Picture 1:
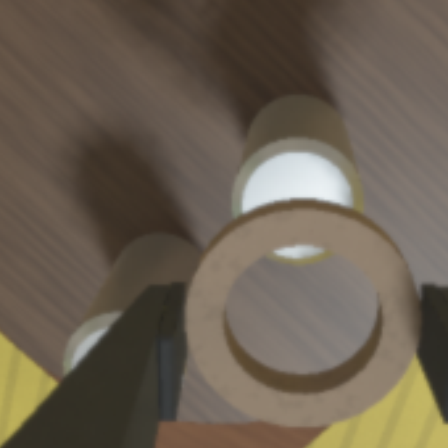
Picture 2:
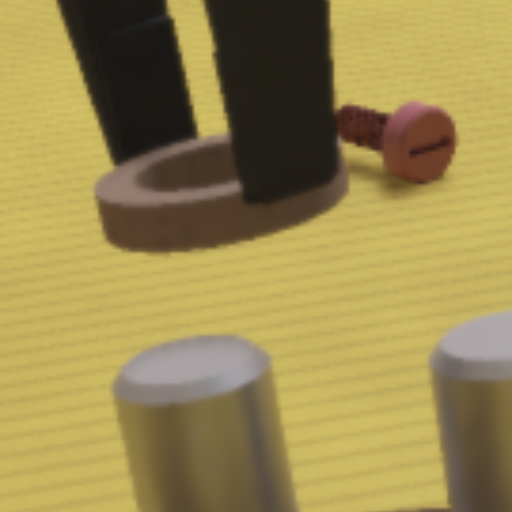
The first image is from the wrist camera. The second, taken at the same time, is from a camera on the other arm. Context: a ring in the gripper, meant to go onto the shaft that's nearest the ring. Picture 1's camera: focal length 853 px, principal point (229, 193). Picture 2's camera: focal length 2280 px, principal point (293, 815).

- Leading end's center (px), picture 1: (301, 304)
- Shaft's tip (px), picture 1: (297, 205)
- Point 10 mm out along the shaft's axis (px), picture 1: (297, 223)
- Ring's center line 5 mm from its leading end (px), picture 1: (302, 317)
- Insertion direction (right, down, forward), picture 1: [0.08, -0.27, 0.96]
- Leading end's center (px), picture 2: (226, 211)
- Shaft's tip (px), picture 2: (187, 359)
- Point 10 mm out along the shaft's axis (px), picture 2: (174, 290)
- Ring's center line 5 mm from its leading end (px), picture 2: (219, 175)
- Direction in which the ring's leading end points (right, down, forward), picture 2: [0.19, 0.85, 0.49]
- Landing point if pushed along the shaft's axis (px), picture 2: (249, 335)
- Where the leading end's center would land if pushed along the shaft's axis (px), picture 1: (301, 263)

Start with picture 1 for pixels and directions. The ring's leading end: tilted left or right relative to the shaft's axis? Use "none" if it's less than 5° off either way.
none

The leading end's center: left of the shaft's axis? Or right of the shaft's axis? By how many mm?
Right, 1 mm

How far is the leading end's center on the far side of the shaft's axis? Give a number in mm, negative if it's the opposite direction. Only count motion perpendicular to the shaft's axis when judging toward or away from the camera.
10

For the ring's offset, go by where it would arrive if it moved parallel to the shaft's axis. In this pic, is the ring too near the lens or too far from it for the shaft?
Too far
